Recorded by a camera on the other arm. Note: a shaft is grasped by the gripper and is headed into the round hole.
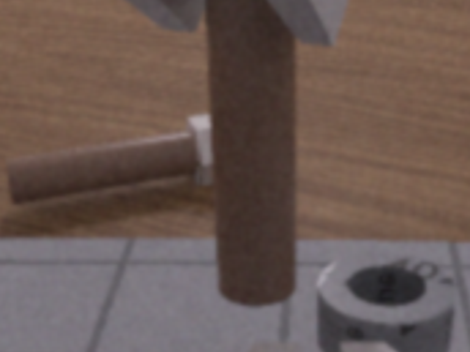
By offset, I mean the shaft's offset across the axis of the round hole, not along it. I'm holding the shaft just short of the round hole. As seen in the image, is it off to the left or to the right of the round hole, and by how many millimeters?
To the left, 27.7 mm

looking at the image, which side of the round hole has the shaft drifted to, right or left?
left
